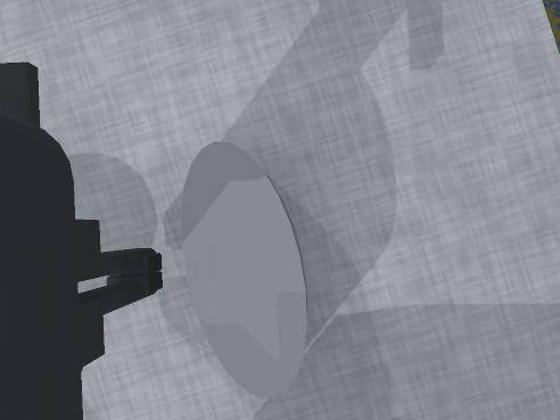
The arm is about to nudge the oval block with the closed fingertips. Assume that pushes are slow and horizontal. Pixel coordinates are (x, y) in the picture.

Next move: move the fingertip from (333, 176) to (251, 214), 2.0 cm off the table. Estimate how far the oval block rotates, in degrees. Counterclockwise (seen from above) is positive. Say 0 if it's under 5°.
21
